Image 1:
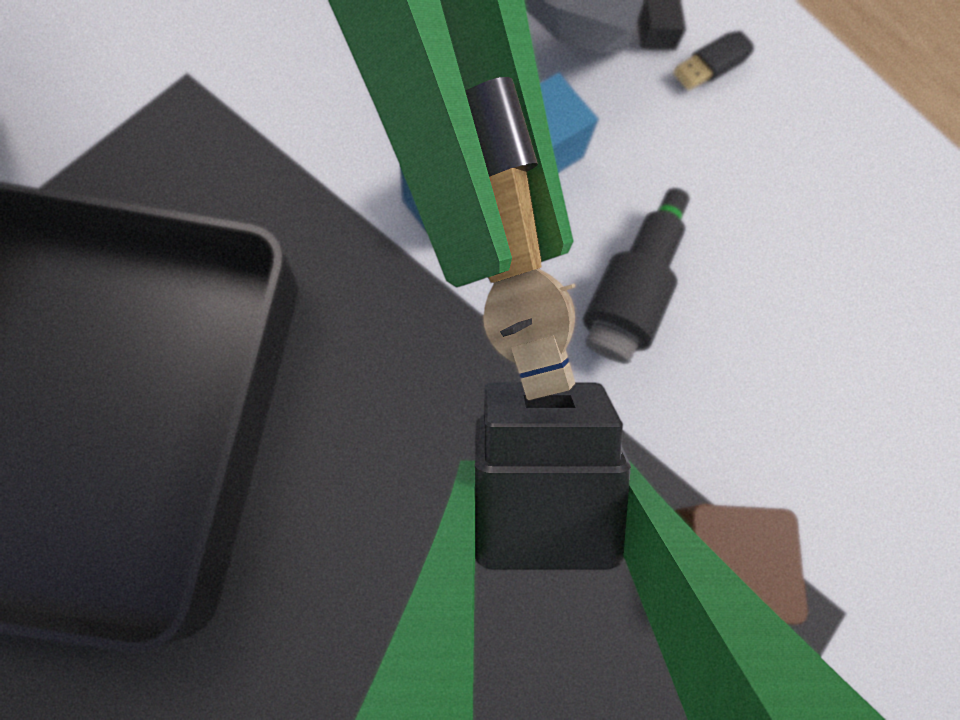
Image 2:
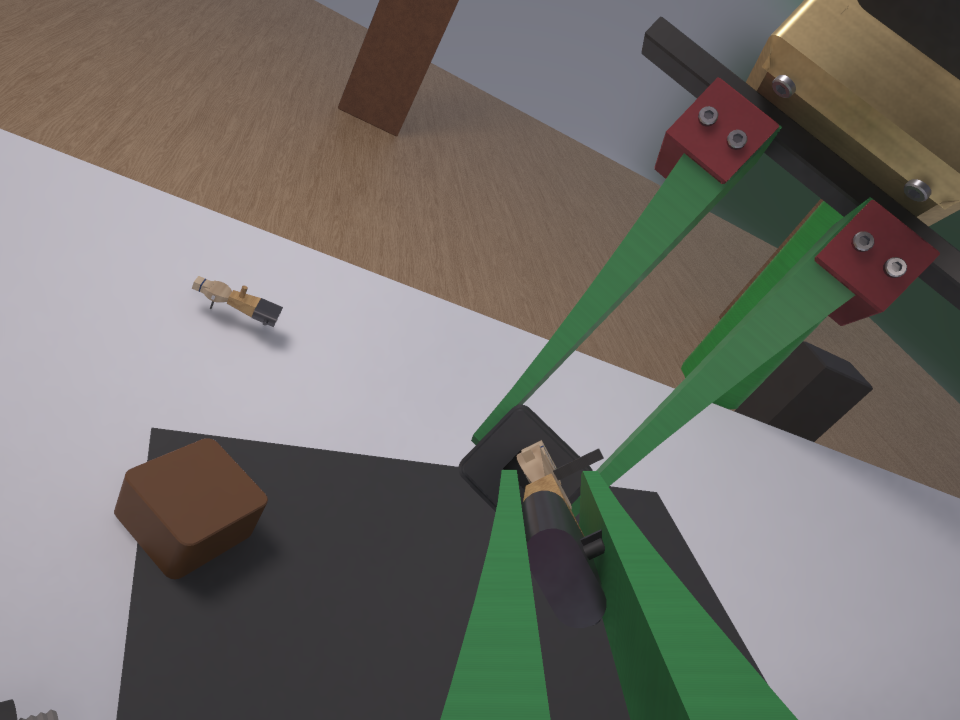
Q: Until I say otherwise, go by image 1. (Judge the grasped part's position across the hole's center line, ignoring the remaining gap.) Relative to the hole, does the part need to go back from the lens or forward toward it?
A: Back from the lens, 4 mm.
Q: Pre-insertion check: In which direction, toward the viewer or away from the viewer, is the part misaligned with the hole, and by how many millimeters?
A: Toward the viewer, 4 mm
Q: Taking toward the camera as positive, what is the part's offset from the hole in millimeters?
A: 4 mm
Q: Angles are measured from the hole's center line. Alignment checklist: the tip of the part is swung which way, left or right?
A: right
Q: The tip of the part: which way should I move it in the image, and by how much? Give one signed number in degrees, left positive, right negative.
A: 19°
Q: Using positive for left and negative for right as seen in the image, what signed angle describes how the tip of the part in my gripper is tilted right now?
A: -19°
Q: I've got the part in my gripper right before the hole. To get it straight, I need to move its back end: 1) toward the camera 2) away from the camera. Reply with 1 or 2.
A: 1
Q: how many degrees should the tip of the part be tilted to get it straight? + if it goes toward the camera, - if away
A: -11°
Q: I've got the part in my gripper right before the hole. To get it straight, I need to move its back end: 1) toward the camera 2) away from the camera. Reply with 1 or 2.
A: 1
